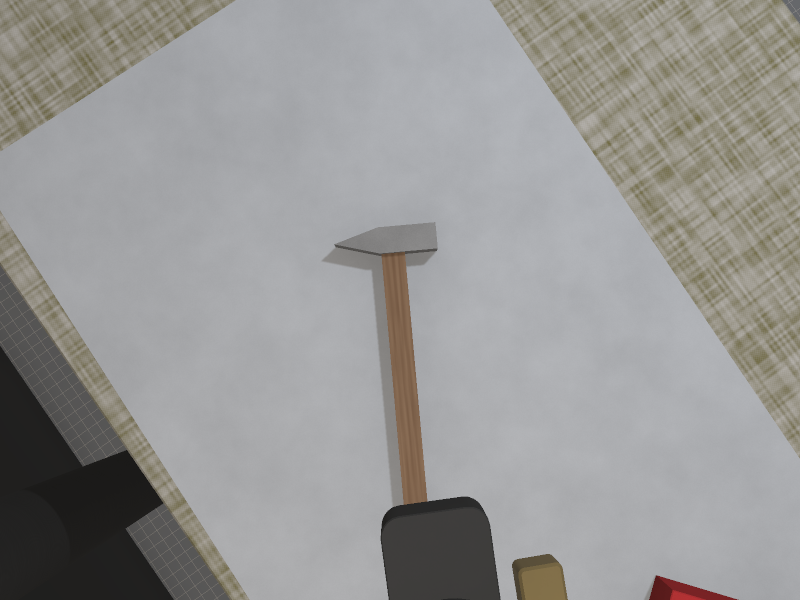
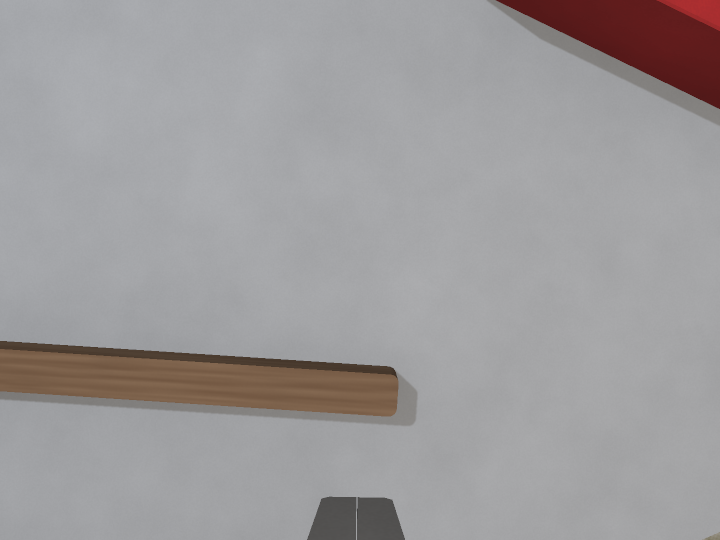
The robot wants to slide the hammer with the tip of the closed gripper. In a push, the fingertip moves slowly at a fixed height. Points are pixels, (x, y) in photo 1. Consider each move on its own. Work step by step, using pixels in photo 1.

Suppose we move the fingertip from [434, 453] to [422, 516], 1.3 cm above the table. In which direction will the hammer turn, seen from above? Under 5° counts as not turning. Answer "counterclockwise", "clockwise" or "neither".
Center of mass: [397, 269]
Looking along the push, its line passes 5.7 cm left of the center of mass.
The fingertip meets that side 74° from head-on, so it slides along it, and the force ends up near the center of mass.
Answer: neither

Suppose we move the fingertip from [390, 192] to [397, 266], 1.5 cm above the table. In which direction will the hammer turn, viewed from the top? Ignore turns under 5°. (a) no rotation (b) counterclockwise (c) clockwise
Center of mass: [397, 269]
The line of the push goes through the center of mass.
That leaves almost no lever to turn it.
Answer: a

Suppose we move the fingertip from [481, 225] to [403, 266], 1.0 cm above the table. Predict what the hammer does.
Center of mass: [397, 269]
The line of the push goes through the center of mass.
That leaves almost no lever to turn it.
Answer: It slides along with almost no turn.
